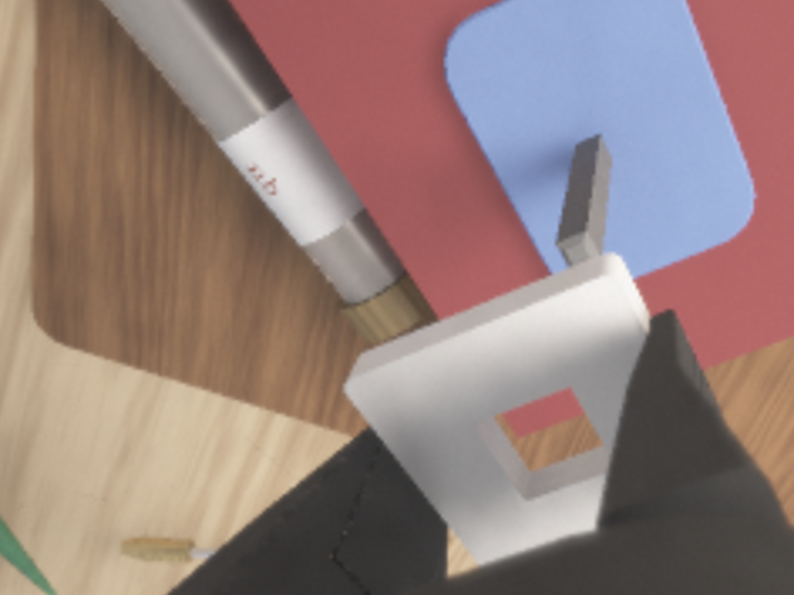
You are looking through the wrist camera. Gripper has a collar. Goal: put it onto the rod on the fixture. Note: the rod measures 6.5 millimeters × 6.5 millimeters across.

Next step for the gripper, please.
It's lined up and straight, so guide it straight on.
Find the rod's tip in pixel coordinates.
(578, 255)
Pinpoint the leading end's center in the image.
(550, 418)
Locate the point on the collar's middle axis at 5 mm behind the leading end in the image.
(547, 438)
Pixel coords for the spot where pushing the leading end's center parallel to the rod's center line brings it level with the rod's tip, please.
(574, 265)
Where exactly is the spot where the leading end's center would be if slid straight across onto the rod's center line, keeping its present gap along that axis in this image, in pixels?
(555, 407)
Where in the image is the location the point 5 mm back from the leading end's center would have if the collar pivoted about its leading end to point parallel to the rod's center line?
(547, 438)
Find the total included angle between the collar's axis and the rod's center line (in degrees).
0
